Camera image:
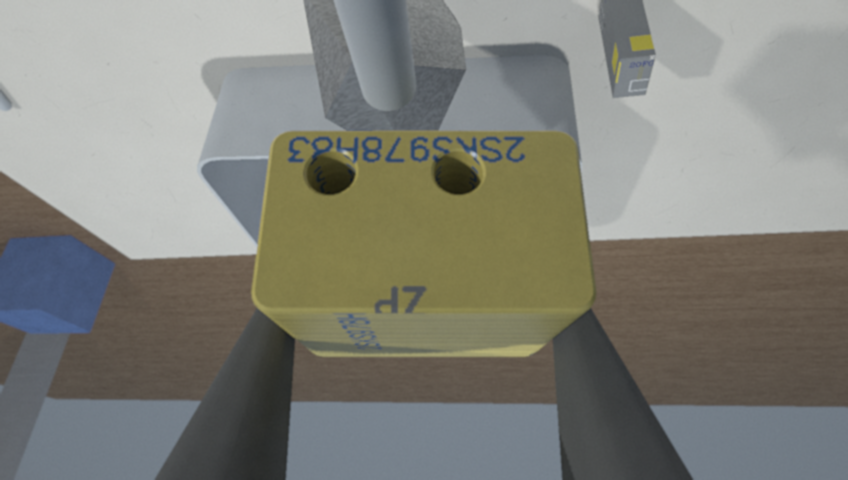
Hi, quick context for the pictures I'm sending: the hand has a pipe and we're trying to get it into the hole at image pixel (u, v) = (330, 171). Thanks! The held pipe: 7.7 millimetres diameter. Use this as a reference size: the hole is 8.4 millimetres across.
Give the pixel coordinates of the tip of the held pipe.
(389, 86)
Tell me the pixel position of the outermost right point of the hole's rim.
(355, 166)
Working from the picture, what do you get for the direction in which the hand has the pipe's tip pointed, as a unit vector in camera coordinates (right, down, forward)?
[0.05, 0.27, 0.96]
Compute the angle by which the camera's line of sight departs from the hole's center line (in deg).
30.8
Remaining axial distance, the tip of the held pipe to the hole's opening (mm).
16.8 mm
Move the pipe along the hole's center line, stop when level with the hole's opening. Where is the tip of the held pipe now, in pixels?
(395, 150)
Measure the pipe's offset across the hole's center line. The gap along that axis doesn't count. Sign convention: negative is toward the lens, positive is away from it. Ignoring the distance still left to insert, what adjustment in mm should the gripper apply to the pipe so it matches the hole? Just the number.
-1.6
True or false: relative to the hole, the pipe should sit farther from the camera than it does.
False
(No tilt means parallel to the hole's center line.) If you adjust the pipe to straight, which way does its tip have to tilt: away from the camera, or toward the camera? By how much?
Toward the camera, 5.1 degrees
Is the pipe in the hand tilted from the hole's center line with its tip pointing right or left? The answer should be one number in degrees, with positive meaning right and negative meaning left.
4.3
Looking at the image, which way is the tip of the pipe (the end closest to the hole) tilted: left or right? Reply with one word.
right
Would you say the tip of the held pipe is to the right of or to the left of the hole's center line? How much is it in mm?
11.4 mm right
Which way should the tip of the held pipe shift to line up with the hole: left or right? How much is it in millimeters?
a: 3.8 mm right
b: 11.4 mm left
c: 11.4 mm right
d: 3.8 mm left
b
